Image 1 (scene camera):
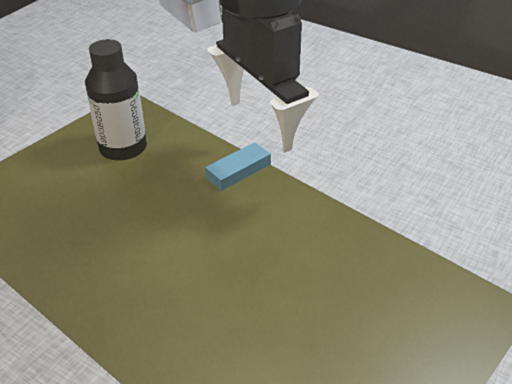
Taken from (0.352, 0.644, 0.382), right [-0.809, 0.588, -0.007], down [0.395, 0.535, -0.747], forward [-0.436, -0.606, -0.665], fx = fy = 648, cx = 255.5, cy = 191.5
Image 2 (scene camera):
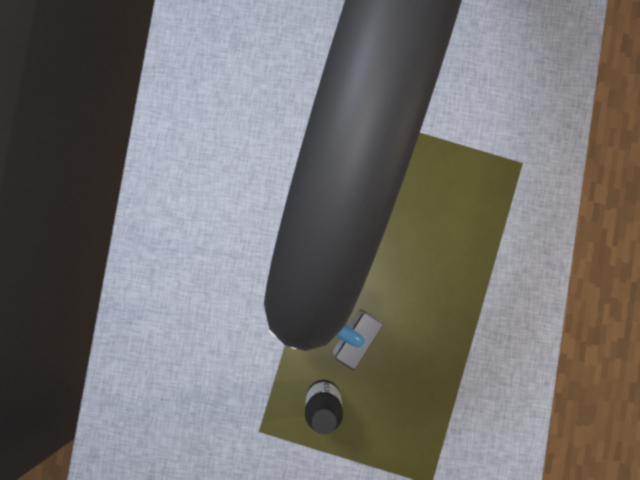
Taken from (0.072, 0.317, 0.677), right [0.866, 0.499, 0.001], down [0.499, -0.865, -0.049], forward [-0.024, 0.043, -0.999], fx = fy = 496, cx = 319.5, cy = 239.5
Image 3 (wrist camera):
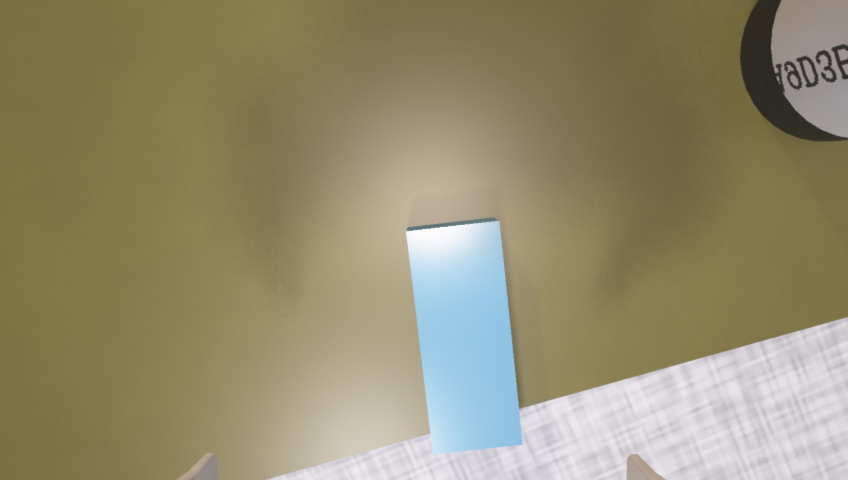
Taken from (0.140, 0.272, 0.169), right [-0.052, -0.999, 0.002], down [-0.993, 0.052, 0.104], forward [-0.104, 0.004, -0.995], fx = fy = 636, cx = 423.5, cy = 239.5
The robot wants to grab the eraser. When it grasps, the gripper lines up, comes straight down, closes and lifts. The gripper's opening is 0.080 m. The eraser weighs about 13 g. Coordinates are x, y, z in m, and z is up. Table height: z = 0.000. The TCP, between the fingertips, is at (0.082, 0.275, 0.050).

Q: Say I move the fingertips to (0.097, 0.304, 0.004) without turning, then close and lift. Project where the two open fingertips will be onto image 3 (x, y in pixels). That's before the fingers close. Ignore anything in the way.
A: (159, 339) and (461, 340)

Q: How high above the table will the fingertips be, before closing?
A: 0.004 m

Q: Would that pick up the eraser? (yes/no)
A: no

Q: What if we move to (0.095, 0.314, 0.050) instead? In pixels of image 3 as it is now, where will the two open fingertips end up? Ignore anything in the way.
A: (13, 414) and (427, 415)

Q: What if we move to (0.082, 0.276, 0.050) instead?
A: (215, 472) and (625, 473)

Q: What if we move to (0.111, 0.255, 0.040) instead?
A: (318, 310) and (707, 310)
